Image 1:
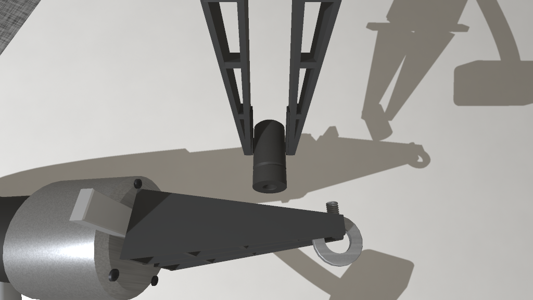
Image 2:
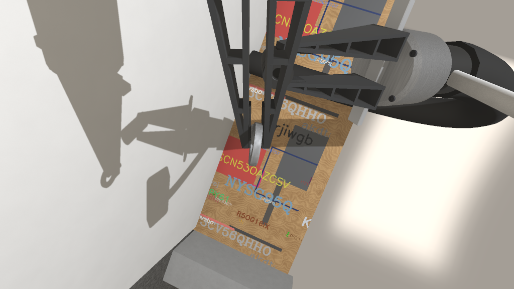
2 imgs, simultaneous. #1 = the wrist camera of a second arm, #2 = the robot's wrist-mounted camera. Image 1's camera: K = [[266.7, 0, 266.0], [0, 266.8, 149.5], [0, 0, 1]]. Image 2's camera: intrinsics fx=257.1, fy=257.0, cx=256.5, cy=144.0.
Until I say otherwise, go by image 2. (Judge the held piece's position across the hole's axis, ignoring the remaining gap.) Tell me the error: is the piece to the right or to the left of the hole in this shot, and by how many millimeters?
To the left, 16 millimeters
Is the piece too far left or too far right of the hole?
left
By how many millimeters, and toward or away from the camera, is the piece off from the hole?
28 mm away from the camera.
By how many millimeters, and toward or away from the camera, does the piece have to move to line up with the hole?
28 mm toward the camera.
